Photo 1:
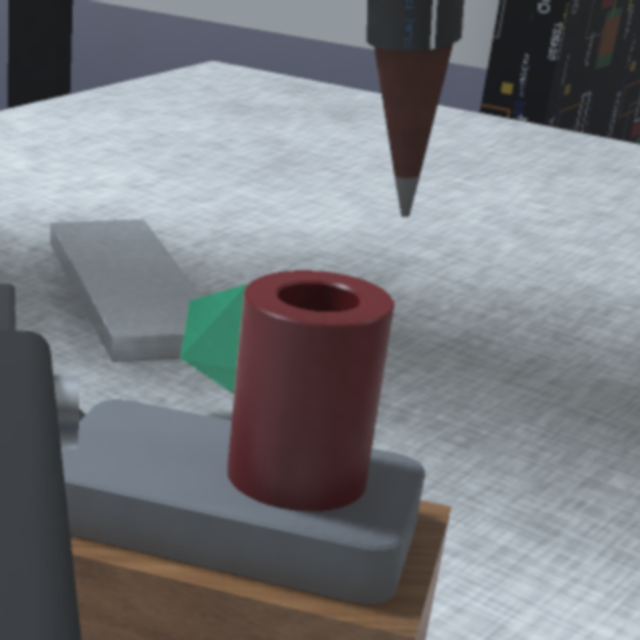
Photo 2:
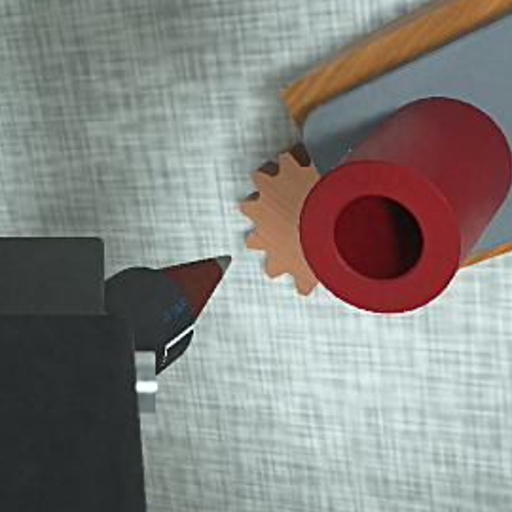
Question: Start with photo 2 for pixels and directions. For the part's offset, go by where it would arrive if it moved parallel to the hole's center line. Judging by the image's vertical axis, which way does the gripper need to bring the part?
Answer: Down

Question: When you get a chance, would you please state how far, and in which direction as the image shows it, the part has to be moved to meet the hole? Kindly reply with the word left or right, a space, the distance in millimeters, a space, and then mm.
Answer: right 19 mm

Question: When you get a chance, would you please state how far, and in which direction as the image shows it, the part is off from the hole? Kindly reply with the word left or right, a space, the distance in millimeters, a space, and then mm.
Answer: left 19 mm

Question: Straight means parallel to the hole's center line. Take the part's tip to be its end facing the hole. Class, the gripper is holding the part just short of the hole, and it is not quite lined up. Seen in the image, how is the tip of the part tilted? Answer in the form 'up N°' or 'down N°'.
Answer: down 7.0°

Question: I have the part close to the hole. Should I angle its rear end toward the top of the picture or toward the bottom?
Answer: Bottom

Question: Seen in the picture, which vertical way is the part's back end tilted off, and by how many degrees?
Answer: Up, 7.0°
